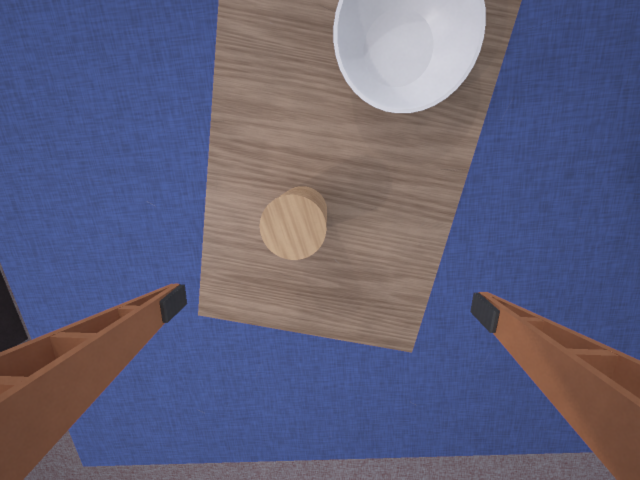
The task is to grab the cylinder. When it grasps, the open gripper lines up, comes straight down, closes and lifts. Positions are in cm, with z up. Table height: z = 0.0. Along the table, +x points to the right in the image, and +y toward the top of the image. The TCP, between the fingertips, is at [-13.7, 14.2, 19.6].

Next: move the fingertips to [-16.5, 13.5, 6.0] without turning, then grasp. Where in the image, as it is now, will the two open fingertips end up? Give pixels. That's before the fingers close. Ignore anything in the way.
[234, 229] and [359, 232]

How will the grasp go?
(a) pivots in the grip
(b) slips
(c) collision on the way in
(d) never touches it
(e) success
e
